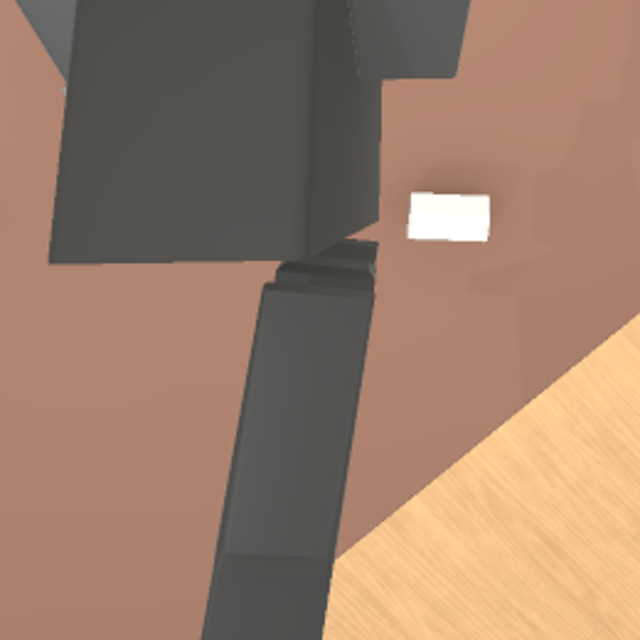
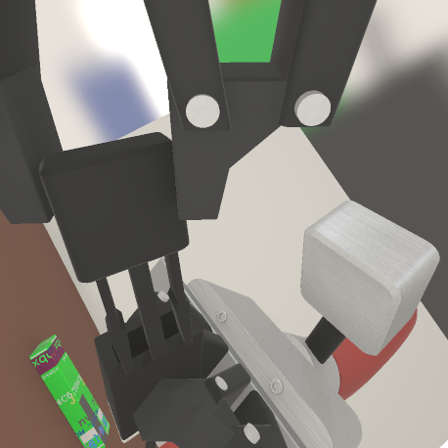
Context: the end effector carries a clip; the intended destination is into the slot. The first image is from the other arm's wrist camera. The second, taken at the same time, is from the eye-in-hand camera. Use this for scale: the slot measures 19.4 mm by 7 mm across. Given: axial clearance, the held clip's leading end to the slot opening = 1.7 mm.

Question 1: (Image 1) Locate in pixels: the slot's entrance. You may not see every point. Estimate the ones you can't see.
(250, 236)
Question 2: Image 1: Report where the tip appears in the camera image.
(329, 261)
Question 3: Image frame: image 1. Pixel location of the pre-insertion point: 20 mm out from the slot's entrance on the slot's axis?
(231, 573)
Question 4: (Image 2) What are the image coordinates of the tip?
(157, 347)
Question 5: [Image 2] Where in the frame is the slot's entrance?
(150, 334)
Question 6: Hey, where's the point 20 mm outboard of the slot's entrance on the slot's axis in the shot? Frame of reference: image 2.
(146, 282)
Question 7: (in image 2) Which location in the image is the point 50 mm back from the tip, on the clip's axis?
(112, 165)
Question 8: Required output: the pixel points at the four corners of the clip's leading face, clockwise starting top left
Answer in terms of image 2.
(120, 352), (184, 323), (193, 342), (126, 374)
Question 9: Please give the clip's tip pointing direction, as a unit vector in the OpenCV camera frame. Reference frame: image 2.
[0.08, 0.89, 0.45]
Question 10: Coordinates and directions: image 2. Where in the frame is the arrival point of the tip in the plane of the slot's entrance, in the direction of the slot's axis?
(157, 351)
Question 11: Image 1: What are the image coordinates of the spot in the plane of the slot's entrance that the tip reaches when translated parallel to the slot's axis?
(330, 234)
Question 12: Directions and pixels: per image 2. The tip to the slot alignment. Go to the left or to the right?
left
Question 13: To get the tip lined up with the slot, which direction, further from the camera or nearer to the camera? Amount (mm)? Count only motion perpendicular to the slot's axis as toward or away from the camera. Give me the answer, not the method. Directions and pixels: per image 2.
further, 5 mm
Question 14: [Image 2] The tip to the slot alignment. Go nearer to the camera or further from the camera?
further
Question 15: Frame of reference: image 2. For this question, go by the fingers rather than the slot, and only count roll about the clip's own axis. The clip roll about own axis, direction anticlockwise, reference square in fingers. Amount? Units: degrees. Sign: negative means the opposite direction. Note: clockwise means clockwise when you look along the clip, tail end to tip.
25
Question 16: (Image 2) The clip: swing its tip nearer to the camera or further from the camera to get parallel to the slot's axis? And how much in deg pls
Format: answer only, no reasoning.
further, 6 deg
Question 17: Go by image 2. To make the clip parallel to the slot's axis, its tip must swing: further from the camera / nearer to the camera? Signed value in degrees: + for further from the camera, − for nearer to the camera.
6
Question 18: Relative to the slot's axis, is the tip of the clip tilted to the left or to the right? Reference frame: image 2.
right
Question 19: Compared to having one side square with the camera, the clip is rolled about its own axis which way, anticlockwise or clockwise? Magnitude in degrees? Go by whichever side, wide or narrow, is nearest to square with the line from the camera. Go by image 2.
anticlockwise, 5 deg
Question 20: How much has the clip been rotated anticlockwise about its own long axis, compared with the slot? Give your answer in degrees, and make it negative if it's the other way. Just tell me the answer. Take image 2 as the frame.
-9
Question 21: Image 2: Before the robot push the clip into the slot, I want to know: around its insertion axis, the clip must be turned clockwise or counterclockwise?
Counterclockwise
